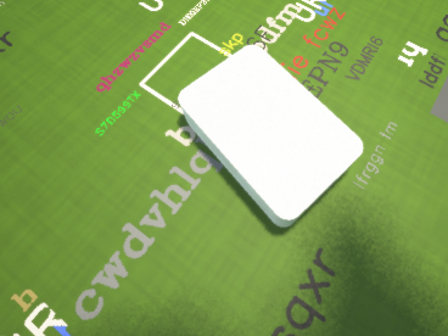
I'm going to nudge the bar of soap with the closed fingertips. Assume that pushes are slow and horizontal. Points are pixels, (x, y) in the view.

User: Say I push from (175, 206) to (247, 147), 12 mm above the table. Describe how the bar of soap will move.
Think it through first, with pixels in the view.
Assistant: In the view, it goes mostly right.
The center of mass is at (267, 130).
The push's line passes through the center of mass.
Pushing right, through the center of mass, slides it with almost no turn.
Answer: It slides along with almost no turn.
